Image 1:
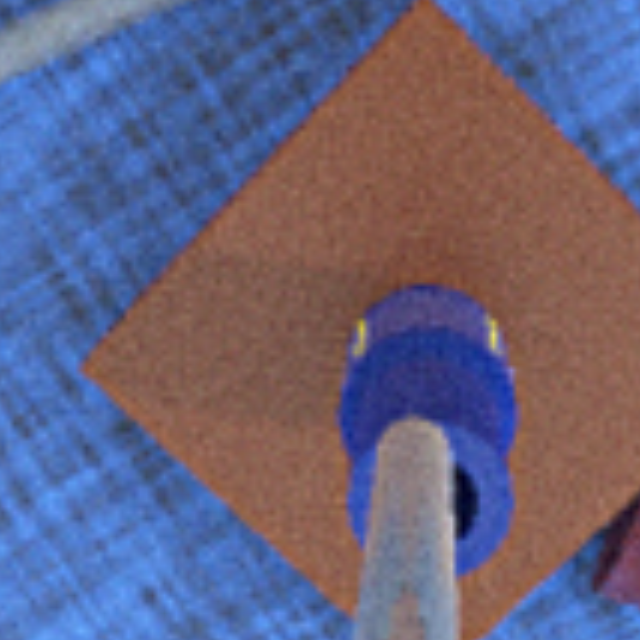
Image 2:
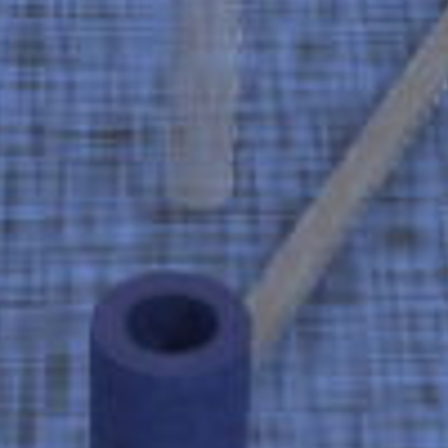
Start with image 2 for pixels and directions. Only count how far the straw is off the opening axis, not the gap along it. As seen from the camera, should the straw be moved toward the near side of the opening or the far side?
near
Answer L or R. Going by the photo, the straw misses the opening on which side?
R
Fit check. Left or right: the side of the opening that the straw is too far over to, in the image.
Right
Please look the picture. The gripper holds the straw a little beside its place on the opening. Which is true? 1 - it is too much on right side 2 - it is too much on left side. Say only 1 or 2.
1
